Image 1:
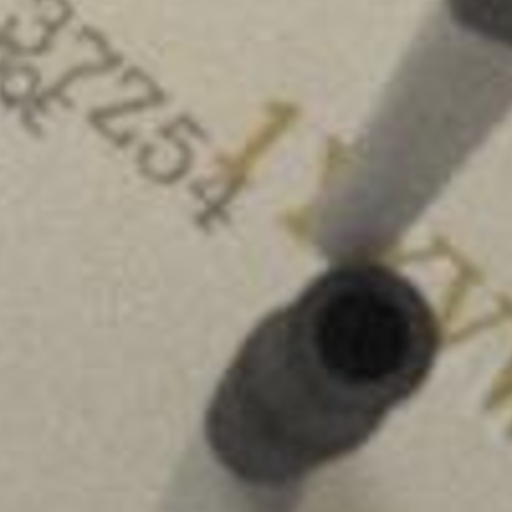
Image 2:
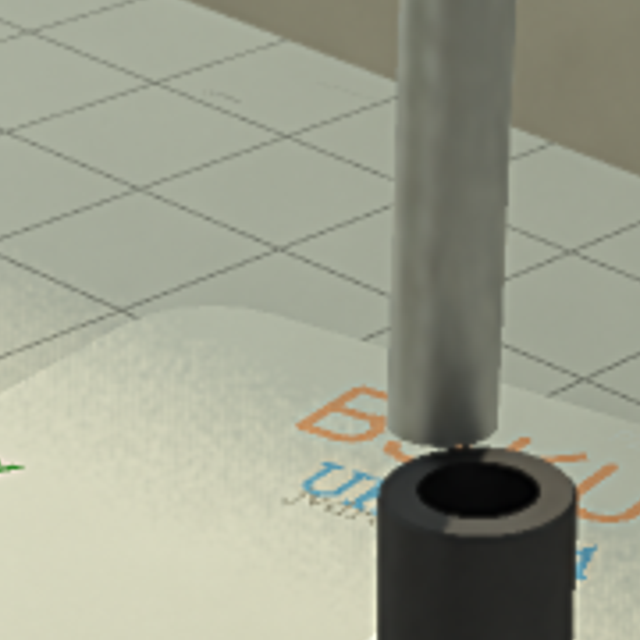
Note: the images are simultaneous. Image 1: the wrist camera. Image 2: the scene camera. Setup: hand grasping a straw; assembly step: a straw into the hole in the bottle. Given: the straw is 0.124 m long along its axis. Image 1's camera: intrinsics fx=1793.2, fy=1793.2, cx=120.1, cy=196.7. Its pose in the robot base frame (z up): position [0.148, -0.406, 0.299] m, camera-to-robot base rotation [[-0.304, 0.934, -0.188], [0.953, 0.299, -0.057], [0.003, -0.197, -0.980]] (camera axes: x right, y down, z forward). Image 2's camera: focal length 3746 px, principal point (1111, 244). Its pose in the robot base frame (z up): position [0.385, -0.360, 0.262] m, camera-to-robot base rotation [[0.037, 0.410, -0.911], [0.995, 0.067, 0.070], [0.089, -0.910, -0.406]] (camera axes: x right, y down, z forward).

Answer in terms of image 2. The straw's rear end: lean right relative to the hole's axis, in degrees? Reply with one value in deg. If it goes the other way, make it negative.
1.0
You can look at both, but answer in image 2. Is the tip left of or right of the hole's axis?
Left
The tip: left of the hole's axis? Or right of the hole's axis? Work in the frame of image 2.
Left
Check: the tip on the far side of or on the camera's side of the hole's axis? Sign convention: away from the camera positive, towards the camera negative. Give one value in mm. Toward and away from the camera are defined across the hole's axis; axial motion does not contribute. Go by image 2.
10.7
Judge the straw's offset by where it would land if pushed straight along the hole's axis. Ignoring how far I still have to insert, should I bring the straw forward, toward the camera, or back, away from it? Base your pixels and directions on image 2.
I should bring it forward.
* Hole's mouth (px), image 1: (362, 336)
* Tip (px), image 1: (352, 227)
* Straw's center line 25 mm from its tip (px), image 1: (395, 167)
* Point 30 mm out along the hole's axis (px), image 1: (410, 294)
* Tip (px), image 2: (442, 424)
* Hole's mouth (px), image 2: (478, 490)
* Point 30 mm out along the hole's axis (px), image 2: (486, 143)
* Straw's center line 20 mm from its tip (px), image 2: (450, 197)
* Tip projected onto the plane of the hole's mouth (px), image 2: (442, 427)
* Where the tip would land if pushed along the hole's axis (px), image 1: (351, 228)
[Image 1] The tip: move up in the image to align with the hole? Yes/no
No
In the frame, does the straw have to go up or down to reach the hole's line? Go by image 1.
It has to go down in the frame.
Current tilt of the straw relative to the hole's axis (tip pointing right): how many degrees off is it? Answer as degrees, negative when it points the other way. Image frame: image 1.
-1.4
